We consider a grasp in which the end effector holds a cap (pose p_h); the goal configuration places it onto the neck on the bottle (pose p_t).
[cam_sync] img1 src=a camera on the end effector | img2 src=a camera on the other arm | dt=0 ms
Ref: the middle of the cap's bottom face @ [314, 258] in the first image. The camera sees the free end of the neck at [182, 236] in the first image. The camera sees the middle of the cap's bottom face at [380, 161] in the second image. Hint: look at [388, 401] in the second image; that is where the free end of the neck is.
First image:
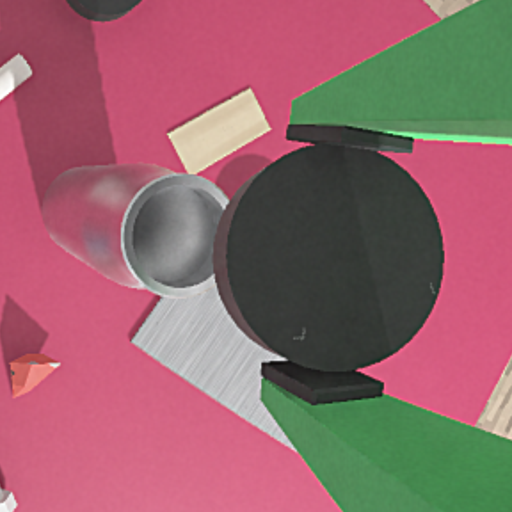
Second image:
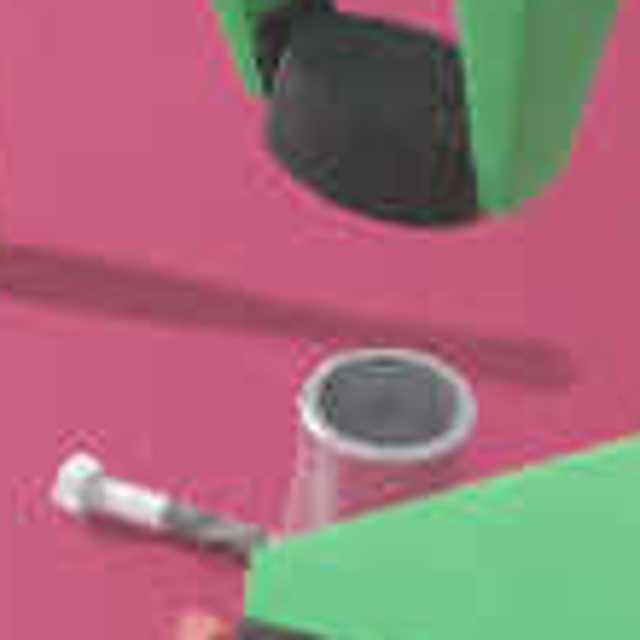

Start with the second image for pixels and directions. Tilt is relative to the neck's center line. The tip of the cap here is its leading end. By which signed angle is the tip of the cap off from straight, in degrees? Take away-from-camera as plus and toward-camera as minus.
-5.6°
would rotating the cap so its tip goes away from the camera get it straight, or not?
yes
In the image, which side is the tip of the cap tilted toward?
Left
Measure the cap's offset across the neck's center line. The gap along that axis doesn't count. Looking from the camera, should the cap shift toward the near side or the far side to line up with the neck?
Far side
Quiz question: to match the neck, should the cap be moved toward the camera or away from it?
Away from it
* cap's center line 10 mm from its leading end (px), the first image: [334, 256]
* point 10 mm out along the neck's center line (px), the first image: [198, 240]
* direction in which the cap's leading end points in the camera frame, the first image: [-0.36, 0.11, 0.93]
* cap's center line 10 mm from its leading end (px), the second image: [402, 95]
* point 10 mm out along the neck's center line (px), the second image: [393, 348]
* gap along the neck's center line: 45 mm
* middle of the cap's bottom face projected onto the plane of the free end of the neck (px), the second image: [361, 422]
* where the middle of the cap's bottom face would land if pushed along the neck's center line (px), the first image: [212, 236]
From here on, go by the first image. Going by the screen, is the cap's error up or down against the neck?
The error is up on the screen.
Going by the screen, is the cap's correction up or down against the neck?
The correction is down on the screen.
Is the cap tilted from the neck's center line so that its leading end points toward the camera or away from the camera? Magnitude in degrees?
away, 13.5°
